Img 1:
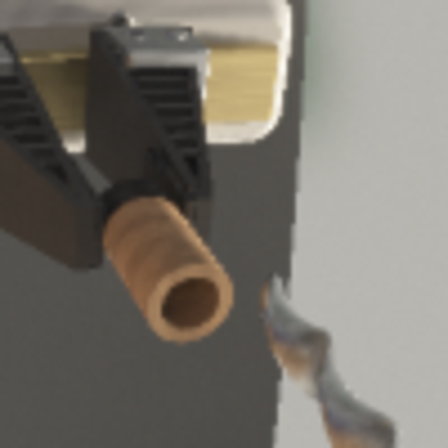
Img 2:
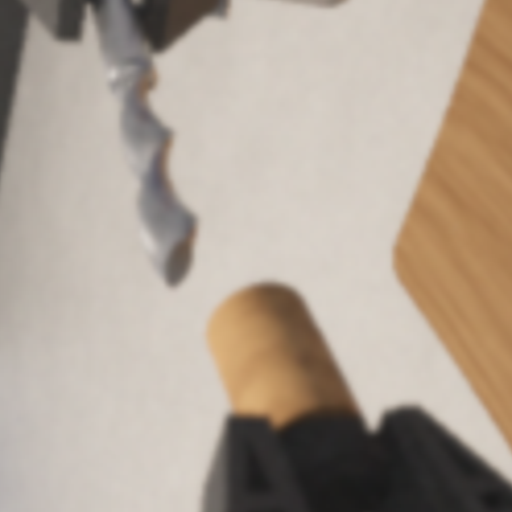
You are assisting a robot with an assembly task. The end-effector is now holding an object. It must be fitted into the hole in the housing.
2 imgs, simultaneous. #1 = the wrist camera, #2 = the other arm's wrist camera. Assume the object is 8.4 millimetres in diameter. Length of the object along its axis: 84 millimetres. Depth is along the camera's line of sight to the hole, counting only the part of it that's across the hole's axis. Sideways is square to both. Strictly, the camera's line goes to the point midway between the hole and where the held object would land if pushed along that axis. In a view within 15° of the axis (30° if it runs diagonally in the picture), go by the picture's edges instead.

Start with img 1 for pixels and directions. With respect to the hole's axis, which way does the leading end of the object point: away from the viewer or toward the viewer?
Away
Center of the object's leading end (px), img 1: (271, 299)
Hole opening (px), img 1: (190, 303)
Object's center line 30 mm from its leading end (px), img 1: (350, 414)
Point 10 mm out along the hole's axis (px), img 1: (215, 341)
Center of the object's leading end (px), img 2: (178, 264)
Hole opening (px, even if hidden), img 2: (257, 325)
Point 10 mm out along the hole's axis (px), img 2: (235, 277)
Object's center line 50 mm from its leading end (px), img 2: (130, 70)
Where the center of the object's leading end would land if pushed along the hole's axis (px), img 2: (192, 299)
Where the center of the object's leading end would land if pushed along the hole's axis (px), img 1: (251, 274)
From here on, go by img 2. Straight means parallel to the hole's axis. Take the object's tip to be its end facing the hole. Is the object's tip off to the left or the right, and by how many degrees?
The left, 7°
